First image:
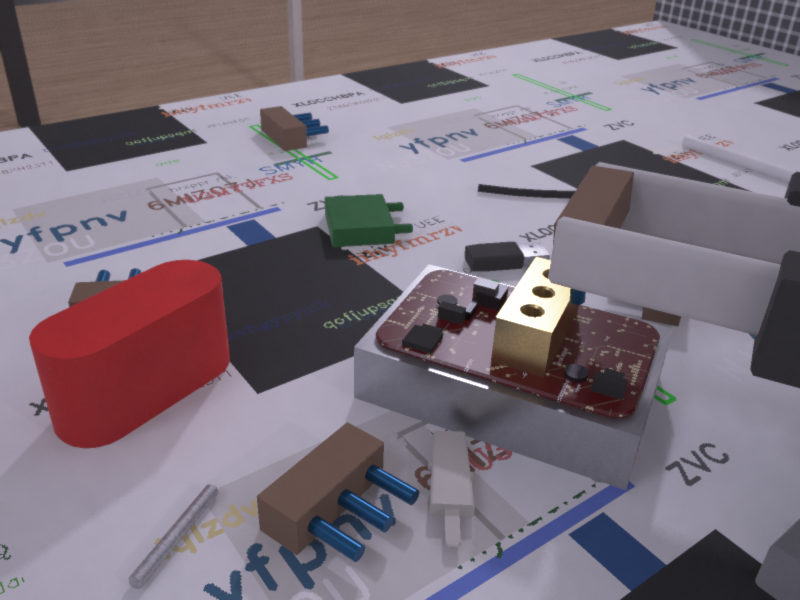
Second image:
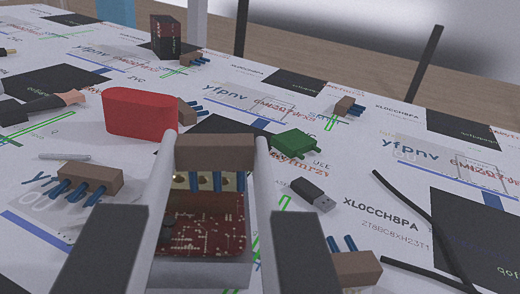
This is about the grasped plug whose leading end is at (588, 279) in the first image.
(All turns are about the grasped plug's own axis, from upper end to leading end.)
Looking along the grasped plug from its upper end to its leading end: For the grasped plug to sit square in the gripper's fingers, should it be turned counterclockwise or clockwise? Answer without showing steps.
Counterclockwise
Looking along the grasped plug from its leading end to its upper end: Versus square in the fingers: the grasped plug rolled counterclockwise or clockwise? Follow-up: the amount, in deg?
2° counterclockwise
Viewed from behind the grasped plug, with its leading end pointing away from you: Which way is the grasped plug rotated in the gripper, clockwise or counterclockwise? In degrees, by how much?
2° clockwise
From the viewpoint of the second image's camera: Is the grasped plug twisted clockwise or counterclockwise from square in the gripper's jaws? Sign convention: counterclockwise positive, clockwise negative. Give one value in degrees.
-2
